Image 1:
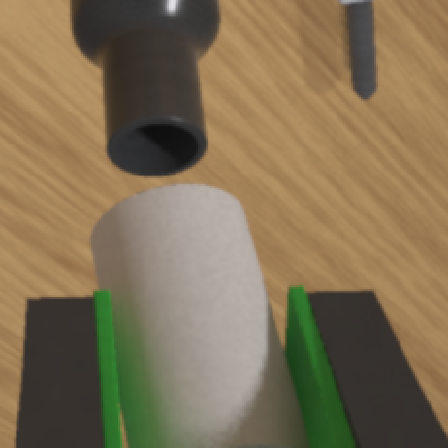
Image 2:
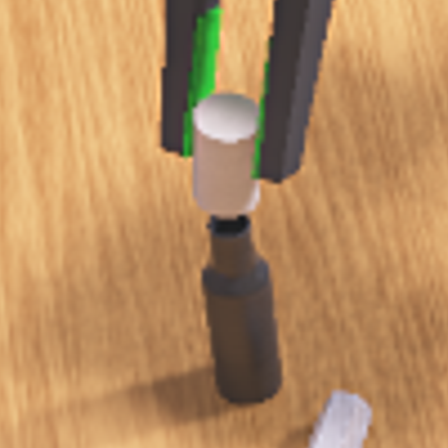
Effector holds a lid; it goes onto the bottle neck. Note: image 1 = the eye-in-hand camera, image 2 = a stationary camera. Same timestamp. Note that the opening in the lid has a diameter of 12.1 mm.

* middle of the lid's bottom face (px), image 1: (166, 227)
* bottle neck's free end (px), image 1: (156, 149)
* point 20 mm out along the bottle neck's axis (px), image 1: (172, 317)
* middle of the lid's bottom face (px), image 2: (226, 194)
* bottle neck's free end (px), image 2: (229, 223)
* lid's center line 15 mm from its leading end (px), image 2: (227, 150)
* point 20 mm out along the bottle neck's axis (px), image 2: (221, 163)
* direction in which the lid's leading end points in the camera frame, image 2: [-0.13, 0.64, 0.76]
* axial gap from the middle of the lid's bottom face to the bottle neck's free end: 9.9 mm
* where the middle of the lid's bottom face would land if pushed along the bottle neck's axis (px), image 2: (230, 223)
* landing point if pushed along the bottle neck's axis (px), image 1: (159, 148)
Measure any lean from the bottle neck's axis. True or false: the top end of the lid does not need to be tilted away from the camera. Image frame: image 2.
False
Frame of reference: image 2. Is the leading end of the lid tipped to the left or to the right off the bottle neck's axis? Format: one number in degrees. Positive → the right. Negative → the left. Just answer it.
-6
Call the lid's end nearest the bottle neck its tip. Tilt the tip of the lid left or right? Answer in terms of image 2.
Right
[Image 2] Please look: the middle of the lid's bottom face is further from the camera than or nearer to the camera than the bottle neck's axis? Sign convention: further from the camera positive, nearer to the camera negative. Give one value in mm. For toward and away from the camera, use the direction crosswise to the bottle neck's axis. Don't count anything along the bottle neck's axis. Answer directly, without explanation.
-0.1
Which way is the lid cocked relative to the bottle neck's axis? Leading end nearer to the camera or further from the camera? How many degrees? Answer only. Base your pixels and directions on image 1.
1° nearer
